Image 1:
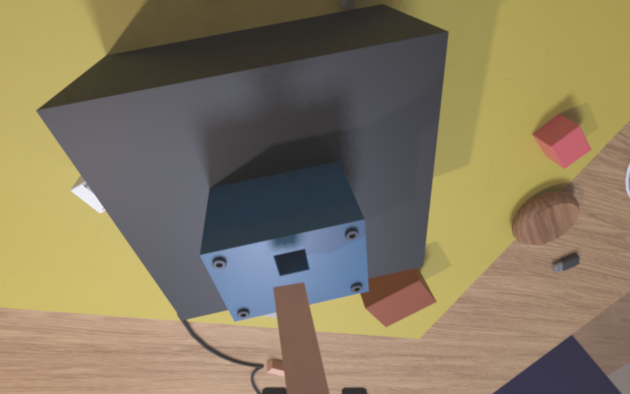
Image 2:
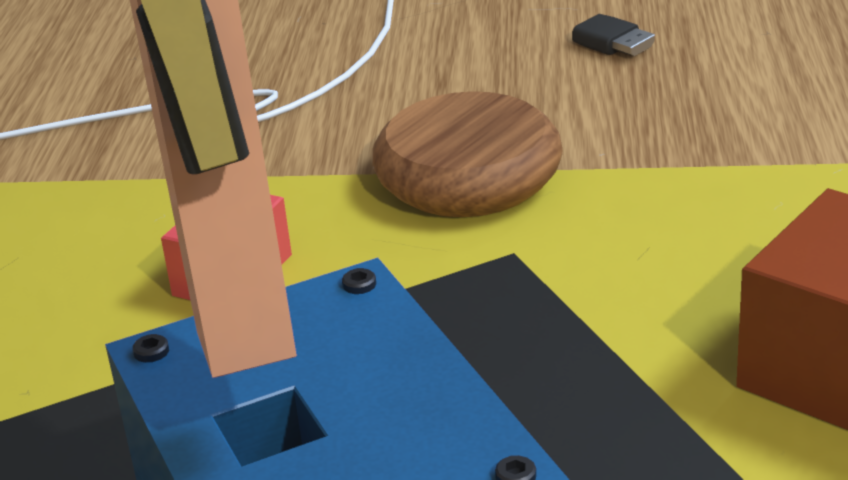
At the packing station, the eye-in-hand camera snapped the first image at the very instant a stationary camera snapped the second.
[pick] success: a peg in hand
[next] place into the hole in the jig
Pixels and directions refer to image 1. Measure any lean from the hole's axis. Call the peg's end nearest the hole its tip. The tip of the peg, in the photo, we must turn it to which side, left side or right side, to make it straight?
right
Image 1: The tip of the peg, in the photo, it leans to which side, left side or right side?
left
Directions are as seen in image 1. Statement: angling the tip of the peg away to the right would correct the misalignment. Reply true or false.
true
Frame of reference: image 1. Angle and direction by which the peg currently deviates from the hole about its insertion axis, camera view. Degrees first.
8° clockwise
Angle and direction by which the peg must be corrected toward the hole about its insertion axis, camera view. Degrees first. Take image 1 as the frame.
8° counterclockwise
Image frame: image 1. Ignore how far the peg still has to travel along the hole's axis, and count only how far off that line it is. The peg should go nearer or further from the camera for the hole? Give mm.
Further, 1.5 mm.
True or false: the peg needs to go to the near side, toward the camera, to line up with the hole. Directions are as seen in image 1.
False
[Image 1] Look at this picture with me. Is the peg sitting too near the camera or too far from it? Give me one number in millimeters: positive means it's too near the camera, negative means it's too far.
+1.5 mm
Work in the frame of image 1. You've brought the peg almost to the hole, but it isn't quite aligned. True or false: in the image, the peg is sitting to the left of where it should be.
True
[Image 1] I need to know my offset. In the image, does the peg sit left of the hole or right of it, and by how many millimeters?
Left of it, 2.6 mm
